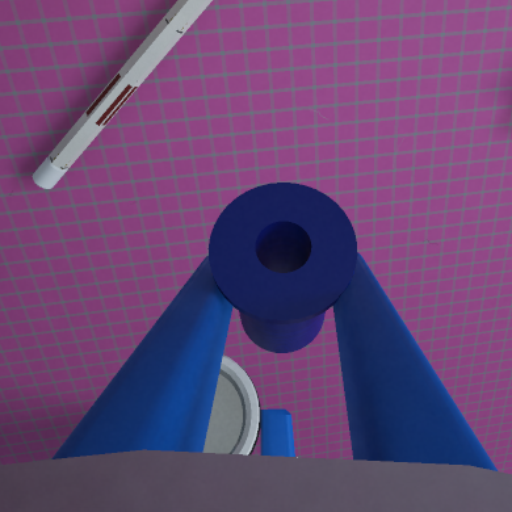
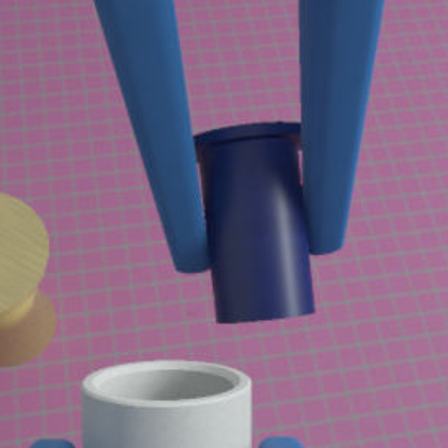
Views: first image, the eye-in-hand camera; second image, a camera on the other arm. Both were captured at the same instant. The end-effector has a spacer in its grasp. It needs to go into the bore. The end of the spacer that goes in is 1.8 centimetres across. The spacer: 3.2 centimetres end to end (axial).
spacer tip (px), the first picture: (282, 309)
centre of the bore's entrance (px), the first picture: (195, 416)
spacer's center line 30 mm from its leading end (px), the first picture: (283, 252)
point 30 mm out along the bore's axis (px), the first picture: (190, 411)
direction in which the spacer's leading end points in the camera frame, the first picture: [-0.04, 0.55, 0.84]
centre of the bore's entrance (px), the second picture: (166, 379)
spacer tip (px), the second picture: (265, 317)
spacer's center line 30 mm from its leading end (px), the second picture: (247, 151)
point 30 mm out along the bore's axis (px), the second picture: (165, 180)
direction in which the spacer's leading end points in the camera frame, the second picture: [0.11, 0.99, 0.04]
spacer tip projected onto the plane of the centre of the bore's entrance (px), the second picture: (265, 350)
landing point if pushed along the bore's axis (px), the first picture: (279, 315)
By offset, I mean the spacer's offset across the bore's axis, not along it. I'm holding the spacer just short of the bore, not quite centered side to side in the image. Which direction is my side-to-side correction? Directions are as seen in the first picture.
Leftward.
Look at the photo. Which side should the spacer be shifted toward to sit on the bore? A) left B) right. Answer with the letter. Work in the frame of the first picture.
A
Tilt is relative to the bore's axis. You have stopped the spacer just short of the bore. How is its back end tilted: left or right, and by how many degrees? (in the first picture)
Left, 7°
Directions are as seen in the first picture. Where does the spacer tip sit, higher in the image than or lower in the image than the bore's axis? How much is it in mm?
higher, 21 mm
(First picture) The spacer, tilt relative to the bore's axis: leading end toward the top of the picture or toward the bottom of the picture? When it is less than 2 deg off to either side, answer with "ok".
down
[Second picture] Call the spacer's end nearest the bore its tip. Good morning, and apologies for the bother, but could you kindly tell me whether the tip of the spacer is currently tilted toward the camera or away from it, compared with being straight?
Toward
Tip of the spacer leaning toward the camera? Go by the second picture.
Yes
